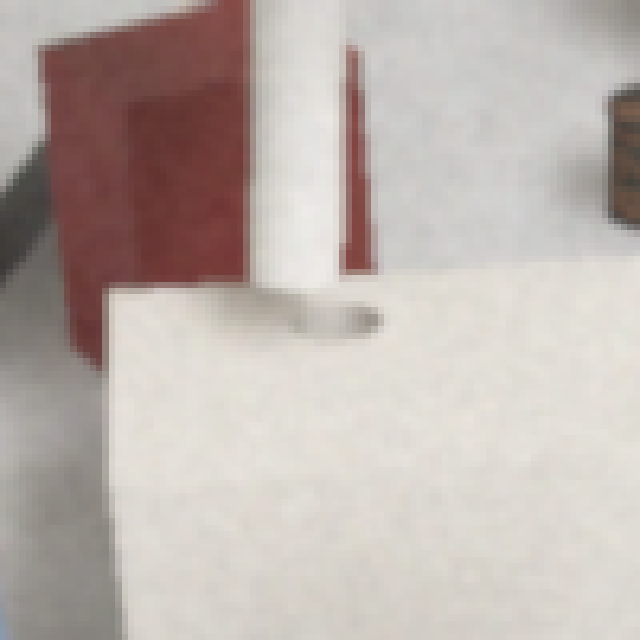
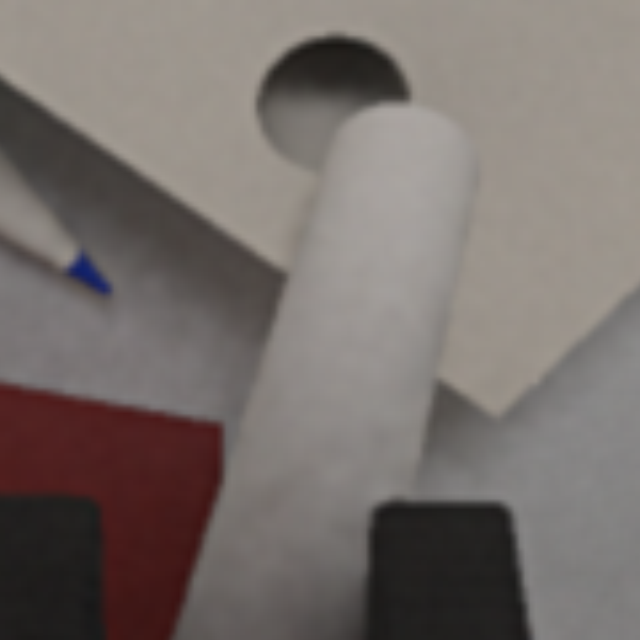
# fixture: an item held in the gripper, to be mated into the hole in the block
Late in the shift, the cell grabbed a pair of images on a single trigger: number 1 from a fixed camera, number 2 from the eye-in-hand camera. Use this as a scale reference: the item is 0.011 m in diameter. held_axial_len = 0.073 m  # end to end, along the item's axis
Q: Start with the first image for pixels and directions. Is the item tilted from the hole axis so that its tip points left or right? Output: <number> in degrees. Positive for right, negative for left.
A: -6
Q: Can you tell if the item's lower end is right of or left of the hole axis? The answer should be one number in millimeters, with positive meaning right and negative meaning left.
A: -4.7
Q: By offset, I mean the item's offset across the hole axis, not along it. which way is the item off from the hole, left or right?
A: left
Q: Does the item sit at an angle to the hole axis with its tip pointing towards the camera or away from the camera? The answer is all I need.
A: towards
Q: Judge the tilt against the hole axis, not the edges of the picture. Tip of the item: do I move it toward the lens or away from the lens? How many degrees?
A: Away from the lens, 11°
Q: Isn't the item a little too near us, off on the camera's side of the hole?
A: Yes
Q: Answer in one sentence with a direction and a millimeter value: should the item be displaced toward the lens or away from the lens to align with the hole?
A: It should be displaced 1.7 mm away from the lens.
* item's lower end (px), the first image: [295, 279]
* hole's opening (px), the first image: [337, 322]
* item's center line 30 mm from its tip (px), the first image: [299, 28]
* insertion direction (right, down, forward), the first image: [0.03, 0.79, 0.62]
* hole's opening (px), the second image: [333, 106]
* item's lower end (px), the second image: [403, 170]
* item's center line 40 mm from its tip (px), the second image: [300, 553]
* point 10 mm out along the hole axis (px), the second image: [337, 172]
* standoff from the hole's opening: 6.7 mm
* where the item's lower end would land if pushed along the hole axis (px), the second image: [398, 125]
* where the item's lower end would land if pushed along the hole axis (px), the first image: [299, 330]
